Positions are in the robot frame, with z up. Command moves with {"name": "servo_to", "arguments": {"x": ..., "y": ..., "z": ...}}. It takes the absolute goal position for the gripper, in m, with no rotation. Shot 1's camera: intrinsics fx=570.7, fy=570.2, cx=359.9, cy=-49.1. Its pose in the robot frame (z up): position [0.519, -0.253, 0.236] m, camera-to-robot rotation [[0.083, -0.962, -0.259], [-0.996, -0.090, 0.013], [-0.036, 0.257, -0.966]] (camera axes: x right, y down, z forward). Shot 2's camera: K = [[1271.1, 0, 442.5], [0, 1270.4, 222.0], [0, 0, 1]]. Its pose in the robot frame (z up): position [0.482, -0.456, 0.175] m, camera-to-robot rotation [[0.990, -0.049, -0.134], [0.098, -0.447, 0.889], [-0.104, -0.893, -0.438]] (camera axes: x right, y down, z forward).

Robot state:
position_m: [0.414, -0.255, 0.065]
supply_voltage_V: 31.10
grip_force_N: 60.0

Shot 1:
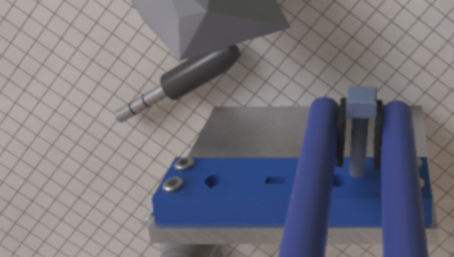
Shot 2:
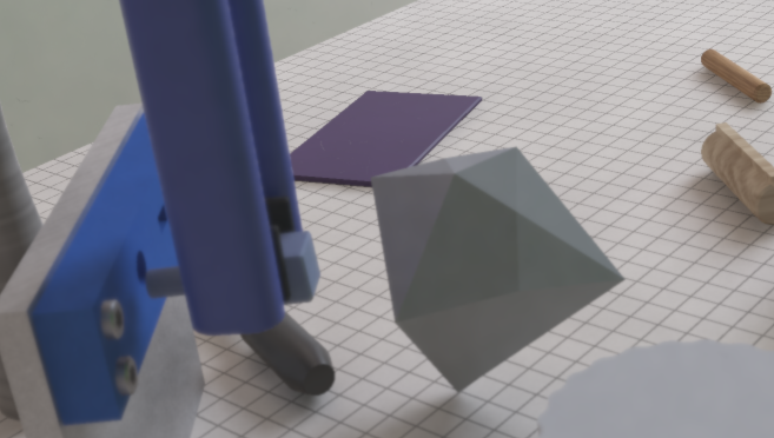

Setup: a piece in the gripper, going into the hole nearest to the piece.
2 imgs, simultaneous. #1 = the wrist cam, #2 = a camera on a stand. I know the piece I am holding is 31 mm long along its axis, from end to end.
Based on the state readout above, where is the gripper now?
[0.414, -0.255, 0.065]

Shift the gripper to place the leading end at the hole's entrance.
{"name": "servo_to", "arguments": {"x": 0.410, "y": -0.249, "z": 0.065}}
